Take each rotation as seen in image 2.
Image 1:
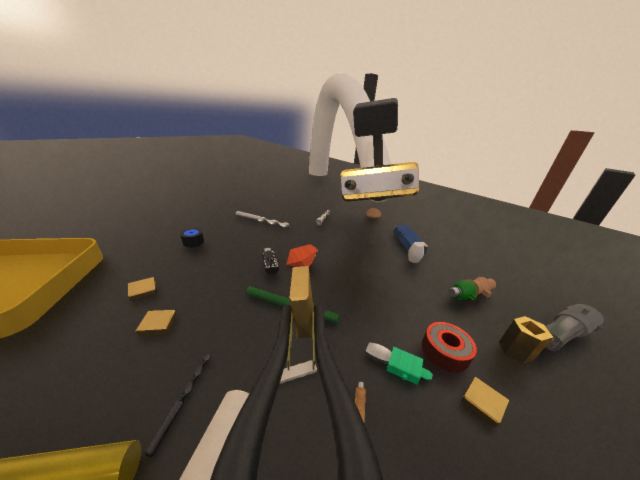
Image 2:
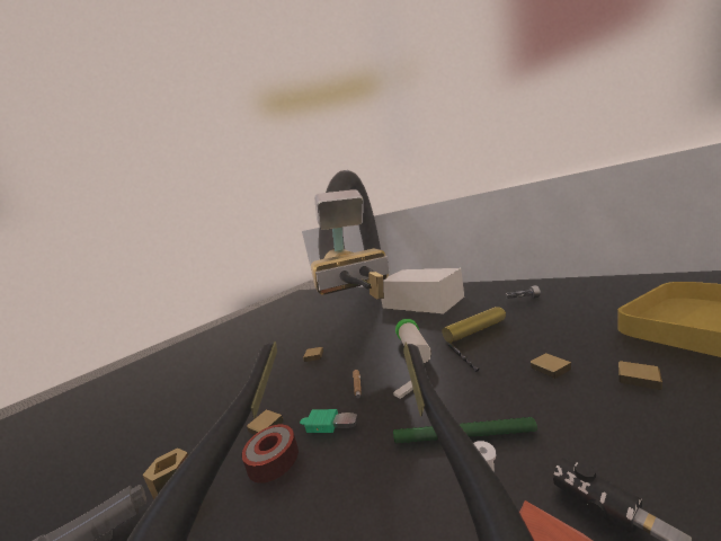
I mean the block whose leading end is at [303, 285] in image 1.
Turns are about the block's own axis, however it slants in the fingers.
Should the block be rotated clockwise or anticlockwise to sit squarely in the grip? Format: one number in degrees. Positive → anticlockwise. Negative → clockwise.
+7
